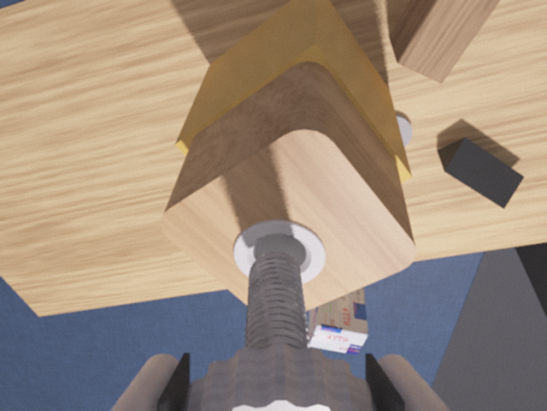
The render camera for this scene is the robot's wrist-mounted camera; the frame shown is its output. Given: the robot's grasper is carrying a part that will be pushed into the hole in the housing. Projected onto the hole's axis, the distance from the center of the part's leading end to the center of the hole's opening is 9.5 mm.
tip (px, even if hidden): [275, 273]
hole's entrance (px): [279, 257]
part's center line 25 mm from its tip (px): [276, 316]
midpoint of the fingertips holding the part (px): [277, 392]
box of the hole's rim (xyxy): [252, 237, 306, 275]
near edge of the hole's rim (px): [281, 237]
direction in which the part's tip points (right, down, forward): [-0.01, -0.42, 0.91]
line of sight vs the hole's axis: 46°
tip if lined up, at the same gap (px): [277, 275]
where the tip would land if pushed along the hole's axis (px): [277, 255]
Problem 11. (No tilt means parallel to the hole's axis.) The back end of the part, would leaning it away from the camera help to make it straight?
Yes
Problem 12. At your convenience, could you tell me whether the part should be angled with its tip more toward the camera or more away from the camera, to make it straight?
Toward
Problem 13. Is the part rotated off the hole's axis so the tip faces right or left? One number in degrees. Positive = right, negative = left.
-4
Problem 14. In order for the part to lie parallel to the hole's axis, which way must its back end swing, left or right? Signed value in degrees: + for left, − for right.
4
